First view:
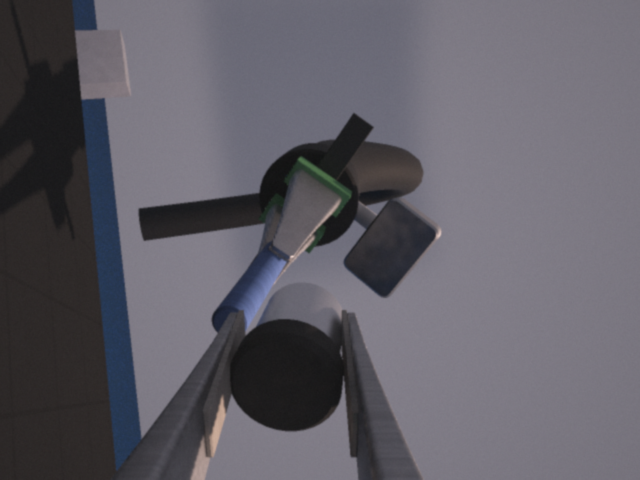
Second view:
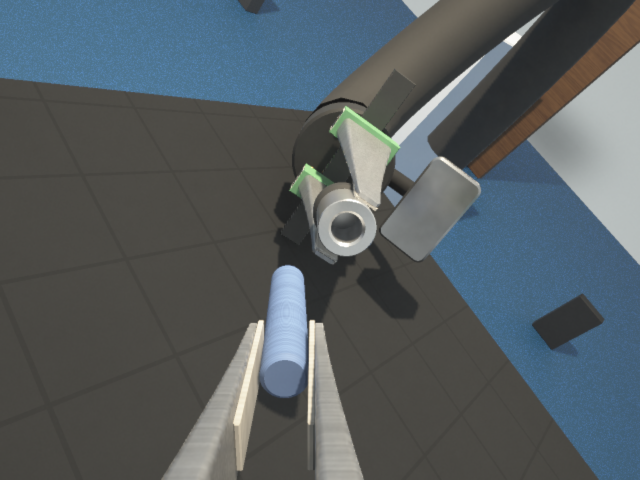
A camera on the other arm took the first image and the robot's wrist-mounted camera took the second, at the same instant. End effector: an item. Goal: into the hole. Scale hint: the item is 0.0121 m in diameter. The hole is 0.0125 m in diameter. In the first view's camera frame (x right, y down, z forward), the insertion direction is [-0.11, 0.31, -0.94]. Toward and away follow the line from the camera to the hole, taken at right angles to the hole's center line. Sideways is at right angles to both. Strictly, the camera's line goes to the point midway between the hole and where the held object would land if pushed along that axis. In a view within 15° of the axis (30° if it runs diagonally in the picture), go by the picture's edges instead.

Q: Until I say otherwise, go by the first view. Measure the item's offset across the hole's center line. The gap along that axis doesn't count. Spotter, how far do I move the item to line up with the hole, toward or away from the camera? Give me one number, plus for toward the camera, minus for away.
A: +19.7 mm

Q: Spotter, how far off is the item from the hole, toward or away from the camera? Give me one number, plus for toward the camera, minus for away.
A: -19.7 mm

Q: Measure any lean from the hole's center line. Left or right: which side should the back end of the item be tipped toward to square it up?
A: Left

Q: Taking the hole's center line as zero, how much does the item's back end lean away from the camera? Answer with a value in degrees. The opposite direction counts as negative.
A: -2

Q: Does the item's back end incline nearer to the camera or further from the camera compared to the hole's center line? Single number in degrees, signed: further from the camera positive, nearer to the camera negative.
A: -2

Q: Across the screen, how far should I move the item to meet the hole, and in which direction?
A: 20.4 mm to the right

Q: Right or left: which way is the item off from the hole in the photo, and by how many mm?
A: Left, 20.4 mm
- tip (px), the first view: [228, 324]
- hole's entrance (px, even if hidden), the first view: [304, 318]
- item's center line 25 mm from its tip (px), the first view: [250, 291]
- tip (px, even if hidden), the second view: [287, 279]
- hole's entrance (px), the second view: [346, 228]
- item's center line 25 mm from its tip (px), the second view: [286, 306]
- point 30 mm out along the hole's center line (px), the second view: [354, 252]
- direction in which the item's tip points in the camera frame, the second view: [-0.06, -0.26, 0.96]
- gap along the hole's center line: 11.2 mm
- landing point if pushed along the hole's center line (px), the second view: [288, 269]
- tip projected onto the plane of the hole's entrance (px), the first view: [216, 342]

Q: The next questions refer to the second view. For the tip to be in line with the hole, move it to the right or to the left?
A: right

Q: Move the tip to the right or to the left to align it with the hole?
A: right
